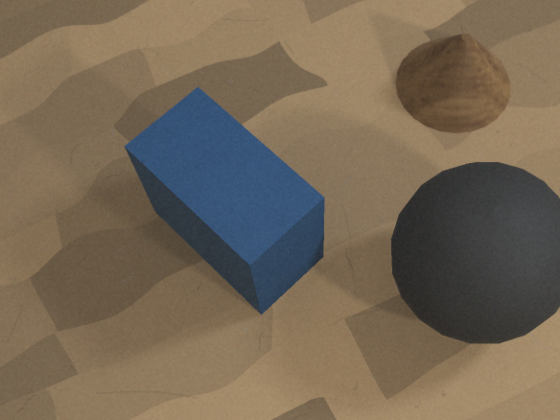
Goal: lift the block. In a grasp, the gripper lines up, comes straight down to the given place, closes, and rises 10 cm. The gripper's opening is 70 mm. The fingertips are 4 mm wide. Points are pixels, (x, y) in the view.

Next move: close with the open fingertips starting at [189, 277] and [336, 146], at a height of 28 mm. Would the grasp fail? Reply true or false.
false
